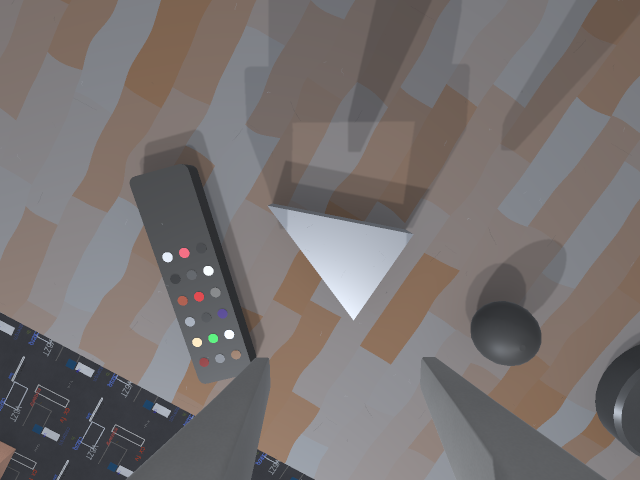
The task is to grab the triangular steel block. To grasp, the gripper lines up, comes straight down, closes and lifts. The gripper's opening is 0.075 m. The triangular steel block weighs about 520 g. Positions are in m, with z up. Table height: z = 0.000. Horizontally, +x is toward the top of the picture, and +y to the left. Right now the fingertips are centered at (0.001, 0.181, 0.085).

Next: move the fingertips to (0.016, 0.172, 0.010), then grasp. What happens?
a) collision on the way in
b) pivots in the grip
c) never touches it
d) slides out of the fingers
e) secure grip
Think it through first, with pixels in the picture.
Open fingertips: (298, 293) and (404, 292)
Their height above the table: 0.010 m
Way in: clear.
The fingers overlap it by 0.012 m from their tips.
They meet a corner or a slope.
That's too steep for friction to hold.
Answer: d

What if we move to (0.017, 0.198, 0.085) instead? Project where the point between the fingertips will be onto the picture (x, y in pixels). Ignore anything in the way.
(310, 342)

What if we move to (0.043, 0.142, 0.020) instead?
(398, 259)
